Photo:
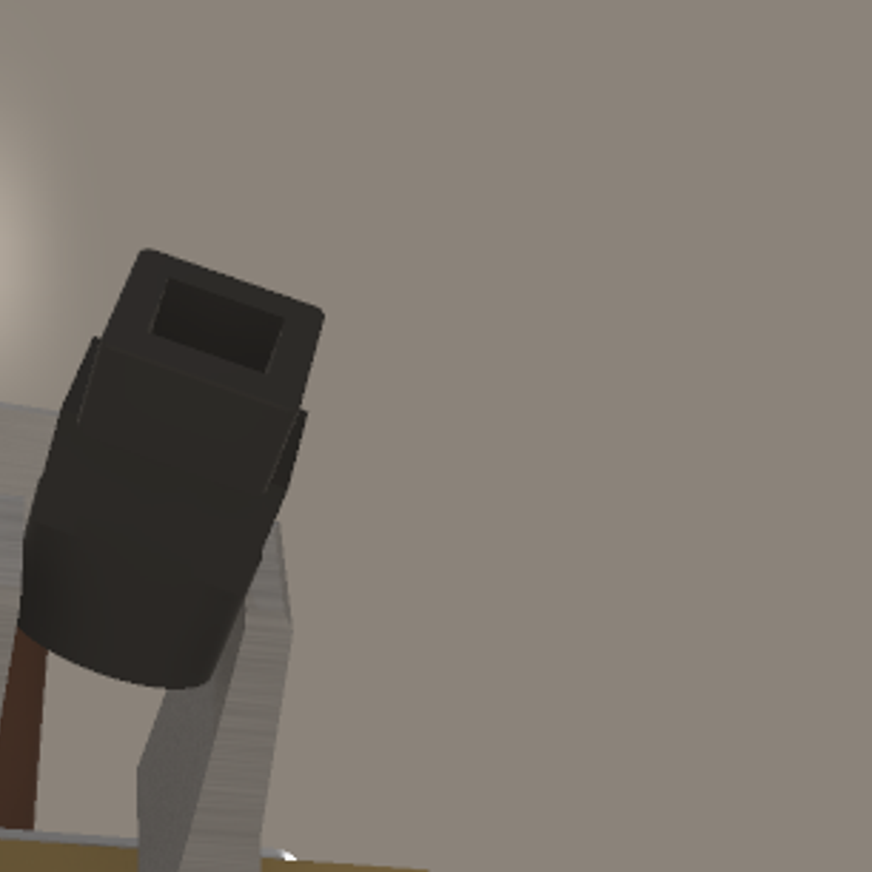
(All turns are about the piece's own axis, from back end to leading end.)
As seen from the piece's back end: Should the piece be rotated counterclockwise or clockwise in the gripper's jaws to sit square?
clockwise
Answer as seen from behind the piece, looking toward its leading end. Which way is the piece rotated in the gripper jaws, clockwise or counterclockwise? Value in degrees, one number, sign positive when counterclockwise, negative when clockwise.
16
